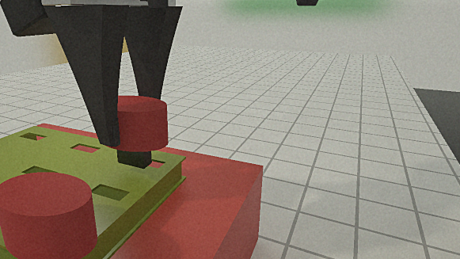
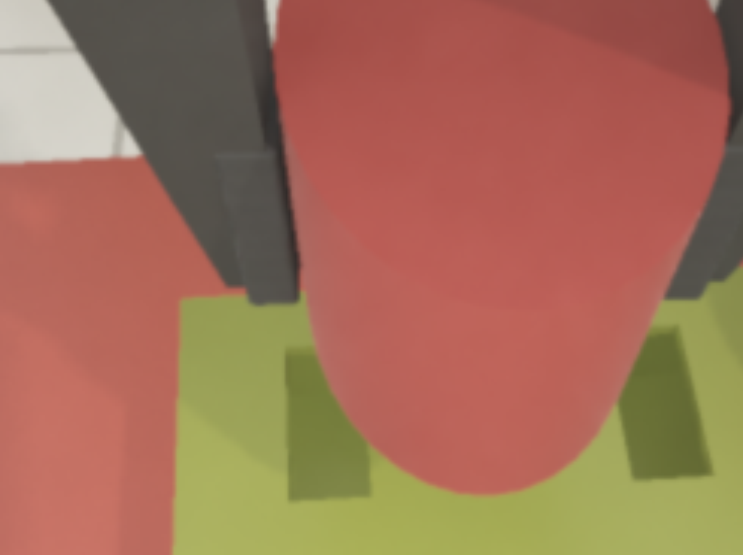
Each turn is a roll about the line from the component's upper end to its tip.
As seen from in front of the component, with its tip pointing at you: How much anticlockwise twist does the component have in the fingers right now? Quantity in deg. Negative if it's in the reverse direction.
-2

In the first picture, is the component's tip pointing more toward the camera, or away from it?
Away

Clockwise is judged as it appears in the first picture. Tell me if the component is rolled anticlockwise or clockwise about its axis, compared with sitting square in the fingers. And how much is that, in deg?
Anticlockwise, 2°

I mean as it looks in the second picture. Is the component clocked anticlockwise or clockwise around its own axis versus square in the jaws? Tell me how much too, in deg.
Anticlockwise, 2°
